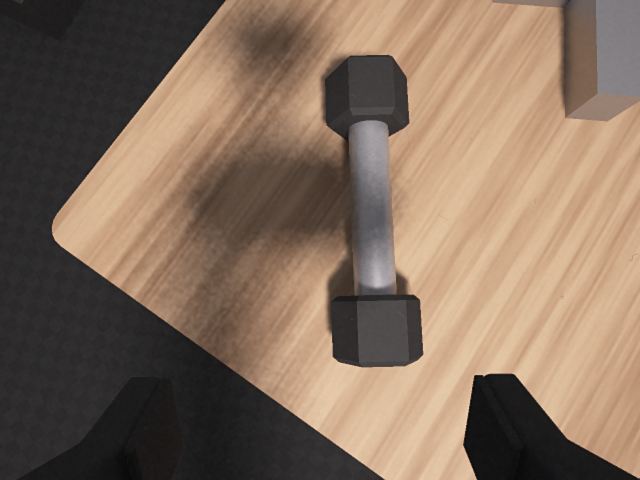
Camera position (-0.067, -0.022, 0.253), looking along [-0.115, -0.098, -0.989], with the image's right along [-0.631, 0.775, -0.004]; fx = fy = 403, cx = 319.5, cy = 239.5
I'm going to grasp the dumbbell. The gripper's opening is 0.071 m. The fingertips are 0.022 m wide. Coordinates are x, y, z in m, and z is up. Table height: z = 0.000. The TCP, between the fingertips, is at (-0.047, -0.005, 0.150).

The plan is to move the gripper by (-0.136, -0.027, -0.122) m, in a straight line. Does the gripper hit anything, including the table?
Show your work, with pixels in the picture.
Path of the gripper's tip: (322, 411) to (431, 137)
Height above the table: 0.150 m to 0.028 m
After 0.169 m, a finger hits the dumbbell at (362, 166).
Answer: Yes.

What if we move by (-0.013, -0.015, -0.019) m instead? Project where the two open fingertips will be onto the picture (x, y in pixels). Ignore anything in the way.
(191, 325) and (428, 323)

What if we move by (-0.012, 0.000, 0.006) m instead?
(202, 378) and (507, 375)
